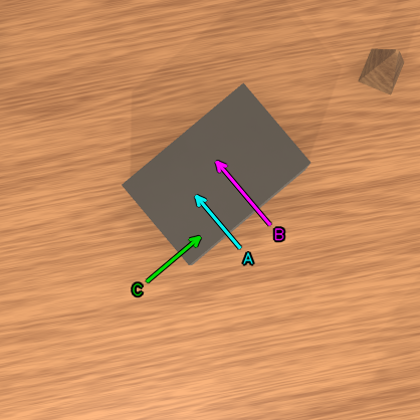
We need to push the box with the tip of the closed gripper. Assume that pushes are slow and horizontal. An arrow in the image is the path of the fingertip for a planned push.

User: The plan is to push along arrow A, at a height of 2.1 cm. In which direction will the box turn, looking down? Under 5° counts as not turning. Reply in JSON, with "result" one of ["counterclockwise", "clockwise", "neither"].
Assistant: {"result": "clockwise"}
